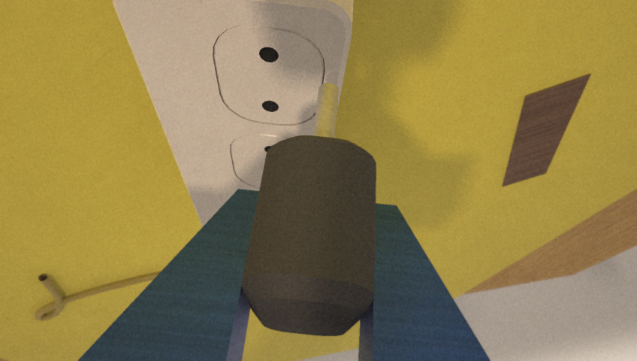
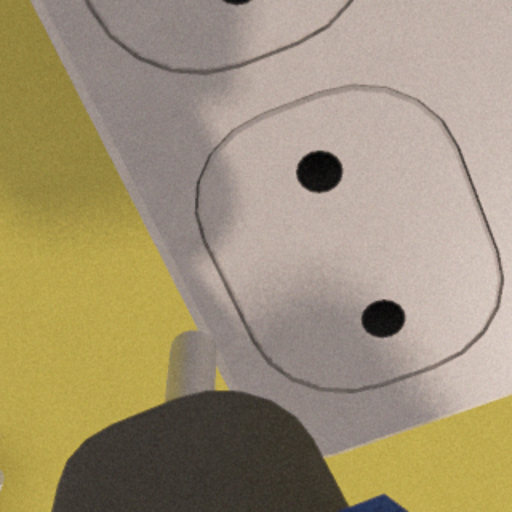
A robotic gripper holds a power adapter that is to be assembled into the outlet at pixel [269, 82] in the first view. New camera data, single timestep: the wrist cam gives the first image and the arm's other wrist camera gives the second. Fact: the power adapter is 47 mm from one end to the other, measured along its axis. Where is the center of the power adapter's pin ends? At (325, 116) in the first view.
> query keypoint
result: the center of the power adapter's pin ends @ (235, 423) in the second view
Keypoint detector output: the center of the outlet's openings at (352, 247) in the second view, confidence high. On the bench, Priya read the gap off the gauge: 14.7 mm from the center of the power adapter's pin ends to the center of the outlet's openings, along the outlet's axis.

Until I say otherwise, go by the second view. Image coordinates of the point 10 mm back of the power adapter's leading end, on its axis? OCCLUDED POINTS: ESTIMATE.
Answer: (234, 490)

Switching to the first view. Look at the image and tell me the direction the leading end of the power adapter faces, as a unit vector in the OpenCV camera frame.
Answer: [0.09, -0.85, 0.51]

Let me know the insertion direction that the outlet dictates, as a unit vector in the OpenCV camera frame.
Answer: [0.07, -0.85, 0.52]

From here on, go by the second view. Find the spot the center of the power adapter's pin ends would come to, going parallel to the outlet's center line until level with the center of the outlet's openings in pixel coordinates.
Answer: (239, 340)

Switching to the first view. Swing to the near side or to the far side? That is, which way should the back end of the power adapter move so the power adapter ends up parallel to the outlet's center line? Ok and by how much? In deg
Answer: 0°

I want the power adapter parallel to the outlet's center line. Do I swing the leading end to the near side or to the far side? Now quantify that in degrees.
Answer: 0°

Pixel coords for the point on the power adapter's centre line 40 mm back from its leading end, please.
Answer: (308, 282)

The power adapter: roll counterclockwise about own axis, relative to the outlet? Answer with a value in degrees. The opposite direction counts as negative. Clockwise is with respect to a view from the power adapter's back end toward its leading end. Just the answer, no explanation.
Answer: 2

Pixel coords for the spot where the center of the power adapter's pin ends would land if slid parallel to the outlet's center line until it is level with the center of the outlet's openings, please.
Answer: (329, 72)

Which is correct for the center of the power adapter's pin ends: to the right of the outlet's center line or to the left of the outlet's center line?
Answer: right

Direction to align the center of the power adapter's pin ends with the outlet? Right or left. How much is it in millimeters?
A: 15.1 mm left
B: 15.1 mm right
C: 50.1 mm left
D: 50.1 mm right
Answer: A

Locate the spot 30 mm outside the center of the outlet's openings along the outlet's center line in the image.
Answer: (251, 177)

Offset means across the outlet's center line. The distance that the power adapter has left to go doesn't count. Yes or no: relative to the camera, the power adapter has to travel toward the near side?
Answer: No

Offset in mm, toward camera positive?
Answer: 6.8 mm
